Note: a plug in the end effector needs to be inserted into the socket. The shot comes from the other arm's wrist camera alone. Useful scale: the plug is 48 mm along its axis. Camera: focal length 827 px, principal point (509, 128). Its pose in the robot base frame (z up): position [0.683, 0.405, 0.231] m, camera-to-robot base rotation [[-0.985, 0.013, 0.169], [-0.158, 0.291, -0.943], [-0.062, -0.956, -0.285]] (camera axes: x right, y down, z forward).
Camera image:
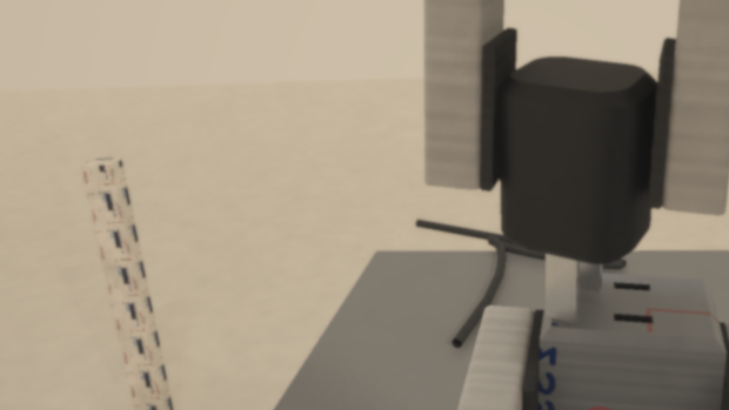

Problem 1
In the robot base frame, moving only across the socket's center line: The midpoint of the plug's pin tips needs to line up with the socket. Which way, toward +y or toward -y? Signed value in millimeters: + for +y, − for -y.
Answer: -3
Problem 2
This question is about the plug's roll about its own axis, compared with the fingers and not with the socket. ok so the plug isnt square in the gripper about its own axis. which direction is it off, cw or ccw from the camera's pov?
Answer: cw
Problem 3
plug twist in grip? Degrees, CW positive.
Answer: +14°
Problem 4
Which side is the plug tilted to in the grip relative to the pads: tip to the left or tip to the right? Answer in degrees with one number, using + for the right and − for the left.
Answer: +1
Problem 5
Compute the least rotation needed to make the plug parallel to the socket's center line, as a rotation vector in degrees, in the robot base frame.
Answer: [2, -1, 0]
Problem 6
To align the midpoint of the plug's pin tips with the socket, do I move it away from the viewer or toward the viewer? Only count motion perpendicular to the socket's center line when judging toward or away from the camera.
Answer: Away
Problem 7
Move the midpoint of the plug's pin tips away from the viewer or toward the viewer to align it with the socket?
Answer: Away
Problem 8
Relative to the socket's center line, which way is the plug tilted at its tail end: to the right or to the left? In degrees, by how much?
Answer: Left, 1°
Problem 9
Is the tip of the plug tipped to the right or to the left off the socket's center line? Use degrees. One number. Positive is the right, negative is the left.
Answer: +1
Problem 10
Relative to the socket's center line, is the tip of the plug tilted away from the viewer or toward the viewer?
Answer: Away
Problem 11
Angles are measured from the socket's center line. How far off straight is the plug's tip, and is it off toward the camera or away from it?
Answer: 2°, away from the camera
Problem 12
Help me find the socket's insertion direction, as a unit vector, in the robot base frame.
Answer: [0.07, -0.02, -1.00]
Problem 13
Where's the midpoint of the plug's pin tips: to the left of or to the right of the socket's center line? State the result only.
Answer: Left
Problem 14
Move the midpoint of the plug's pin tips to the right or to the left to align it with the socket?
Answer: Right
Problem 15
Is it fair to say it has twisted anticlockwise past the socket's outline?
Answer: No
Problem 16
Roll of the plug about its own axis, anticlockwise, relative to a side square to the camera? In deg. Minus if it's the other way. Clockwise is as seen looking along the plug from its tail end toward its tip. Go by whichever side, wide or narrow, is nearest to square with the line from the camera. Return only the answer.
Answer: -22
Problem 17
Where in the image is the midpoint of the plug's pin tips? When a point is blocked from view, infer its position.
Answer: (574, 303)
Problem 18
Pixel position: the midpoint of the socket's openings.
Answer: (632, 301)
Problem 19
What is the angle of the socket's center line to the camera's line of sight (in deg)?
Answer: 60°
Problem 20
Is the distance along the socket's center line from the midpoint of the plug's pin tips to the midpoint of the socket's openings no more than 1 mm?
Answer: Yes
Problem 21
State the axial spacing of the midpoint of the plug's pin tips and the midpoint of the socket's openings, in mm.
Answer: 0 mm
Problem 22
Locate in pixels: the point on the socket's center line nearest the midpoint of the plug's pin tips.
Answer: (632, 299)
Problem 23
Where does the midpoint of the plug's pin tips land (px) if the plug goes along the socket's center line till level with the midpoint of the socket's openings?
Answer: (574, 305)
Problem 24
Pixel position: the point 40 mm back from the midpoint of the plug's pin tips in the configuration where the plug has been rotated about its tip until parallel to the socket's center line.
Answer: (581, 112)
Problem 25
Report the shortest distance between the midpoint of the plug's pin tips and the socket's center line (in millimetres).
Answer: 12 mm
